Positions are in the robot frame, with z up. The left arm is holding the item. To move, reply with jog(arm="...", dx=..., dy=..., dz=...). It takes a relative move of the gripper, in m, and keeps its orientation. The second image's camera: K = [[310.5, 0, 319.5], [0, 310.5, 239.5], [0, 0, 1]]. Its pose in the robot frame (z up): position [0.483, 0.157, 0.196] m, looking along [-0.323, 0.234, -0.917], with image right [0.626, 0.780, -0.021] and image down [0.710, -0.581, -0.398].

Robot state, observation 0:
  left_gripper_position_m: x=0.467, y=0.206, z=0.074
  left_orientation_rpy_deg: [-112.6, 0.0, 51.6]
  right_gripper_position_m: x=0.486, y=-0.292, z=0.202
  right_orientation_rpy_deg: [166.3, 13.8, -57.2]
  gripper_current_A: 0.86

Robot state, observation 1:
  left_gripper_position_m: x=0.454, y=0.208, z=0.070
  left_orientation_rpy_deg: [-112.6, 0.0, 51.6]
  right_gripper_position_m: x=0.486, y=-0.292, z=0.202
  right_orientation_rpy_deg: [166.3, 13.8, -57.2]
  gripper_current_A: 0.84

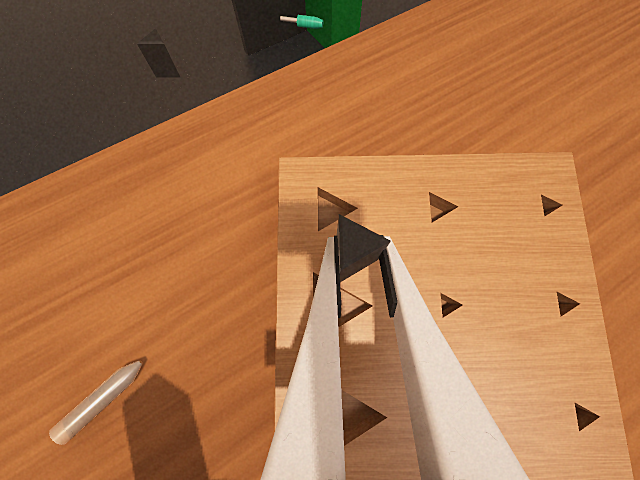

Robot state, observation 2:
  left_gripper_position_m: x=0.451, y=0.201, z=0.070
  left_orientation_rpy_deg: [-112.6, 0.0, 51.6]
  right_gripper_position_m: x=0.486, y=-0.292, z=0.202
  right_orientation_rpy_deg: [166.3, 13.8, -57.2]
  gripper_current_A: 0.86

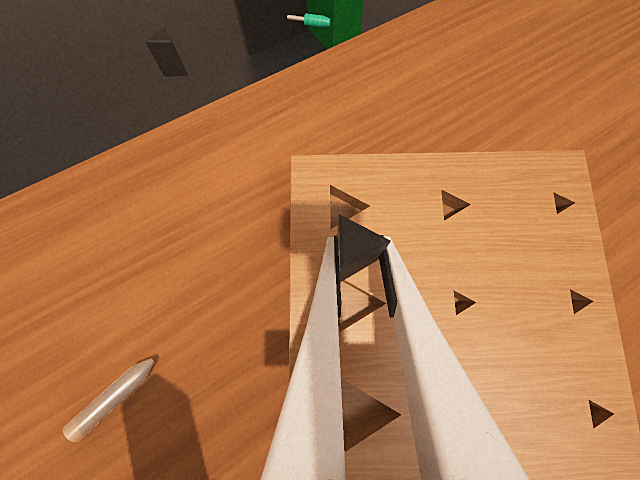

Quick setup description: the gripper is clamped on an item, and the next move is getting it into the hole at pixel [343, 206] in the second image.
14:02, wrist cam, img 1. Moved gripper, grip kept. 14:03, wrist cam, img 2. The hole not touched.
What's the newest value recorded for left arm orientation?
[-112.6, 0.0, 51.6]

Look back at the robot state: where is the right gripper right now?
x=0.486, y=-0.292, z=0.202

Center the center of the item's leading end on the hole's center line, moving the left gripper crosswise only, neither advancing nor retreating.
jog(arm="left", dx=-0.026, dy=0.019, dz=0.007)

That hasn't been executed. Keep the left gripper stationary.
jog(arm="left", dx=0.000, dy=0.000, dz=0.000)

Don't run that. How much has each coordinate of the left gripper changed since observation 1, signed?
x=-0.003, y=-0.007, z=0.000
